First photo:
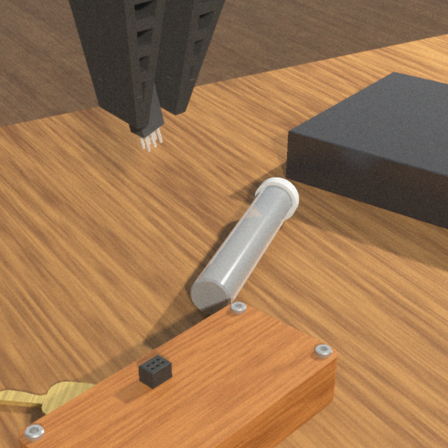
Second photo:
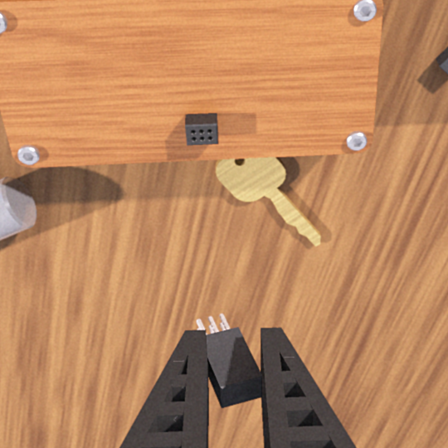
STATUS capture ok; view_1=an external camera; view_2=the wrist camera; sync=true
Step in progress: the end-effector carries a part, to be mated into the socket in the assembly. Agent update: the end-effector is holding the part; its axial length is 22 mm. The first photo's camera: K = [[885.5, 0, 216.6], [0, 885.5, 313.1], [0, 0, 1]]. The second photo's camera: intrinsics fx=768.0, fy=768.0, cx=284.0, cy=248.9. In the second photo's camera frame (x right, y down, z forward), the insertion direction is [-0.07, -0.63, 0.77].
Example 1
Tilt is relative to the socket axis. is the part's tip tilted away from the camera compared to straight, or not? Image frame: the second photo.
yes

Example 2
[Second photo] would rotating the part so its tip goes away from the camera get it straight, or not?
no

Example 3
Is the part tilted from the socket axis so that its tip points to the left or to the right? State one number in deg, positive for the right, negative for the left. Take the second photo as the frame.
-16.6

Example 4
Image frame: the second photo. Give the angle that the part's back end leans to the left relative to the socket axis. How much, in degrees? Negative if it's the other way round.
-16.6

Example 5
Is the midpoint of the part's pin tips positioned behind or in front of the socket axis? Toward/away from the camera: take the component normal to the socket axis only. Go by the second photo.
In front

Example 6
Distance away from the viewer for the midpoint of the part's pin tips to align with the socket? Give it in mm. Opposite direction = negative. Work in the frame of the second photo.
7.1

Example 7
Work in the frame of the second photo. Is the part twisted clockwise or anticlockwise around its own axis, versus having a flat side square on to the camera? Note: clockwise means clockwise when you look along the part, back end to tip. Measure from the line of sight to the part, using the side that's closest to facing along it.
Clockwise

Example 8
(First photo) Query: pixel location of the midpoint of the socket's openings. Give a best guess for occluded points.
(155, 363)

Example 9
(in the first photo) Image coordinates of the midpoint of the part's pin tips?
(152, 145)

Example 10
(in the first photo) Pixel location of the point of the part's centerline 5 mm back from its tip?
(148, 131)

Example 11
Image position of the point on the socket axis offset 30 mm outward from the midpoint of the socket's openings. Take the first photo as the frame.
(152, 295)

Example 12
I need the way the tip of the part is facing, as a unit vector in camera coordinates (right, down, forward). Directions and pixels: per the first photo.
[0.16, 0.66, 0.74]

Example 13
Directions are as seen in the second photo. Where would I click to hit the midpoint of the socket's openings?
(201, 135)

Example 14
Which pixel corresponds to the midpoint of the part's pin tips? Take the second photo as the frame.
(210, 322)

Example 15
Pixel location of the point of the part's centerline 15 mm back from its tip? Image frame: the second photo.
(231, 369)

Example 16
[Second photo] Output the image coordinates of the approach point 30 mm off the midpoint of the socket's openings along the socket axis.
(200, 190)

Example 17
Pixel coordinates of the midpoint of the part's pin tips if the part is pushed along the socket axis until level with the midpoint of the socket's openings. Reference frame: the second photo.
(210, 115)

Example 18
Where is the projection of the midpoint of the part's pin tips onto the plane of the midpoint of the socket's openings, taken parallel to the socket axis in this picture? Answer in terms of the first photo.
(161, 375)

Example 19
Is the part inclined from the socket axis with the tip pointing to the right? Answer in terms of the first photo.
Yes

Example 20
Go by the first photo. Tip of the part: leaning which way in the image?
Right
